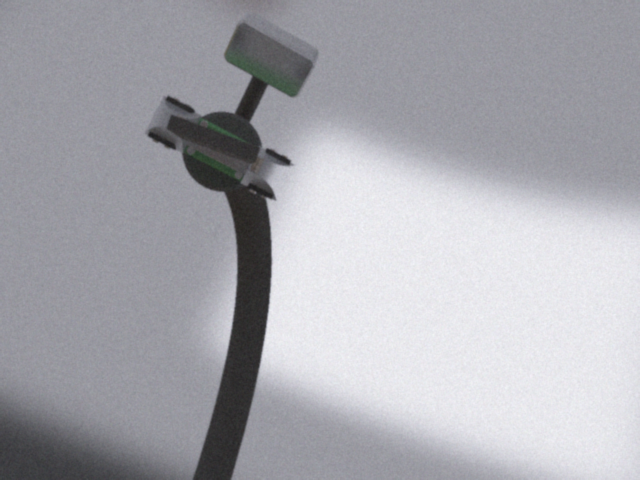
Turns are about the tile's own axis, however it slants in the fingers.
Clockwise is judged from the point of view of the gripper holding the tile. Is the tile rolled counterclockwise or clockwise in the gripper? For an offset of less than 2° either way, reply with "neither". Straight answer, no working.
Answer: Clockwise
